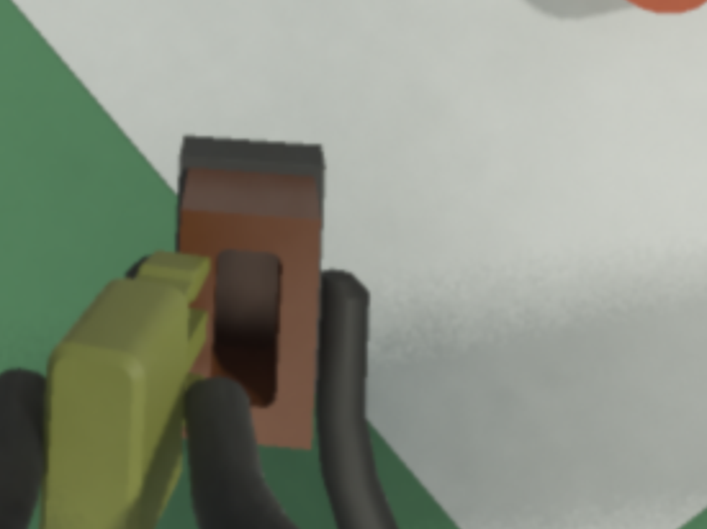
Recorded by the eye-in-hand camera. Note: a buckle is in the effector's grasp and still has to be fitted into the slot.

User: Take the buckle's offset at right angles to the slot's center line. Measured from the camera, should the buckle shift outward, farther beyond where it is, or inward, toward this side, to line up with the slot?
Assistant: Outward
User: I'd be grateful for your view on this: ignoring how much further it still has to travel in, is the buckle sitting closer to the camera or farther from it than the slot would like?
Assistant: closer
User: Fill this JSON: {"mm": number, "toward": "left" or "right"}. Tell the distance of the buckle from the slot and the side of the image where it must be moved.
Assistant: {"mm": 8, "toward": "right"}
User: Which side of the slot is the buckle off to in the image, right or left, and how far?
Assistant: Left, 8 mm
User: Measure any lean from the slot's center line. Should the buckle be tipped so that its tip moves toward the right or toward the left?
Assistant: Its tip should move toward the left.
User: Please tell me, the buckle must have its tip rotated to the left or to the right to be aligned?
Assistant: To the left.
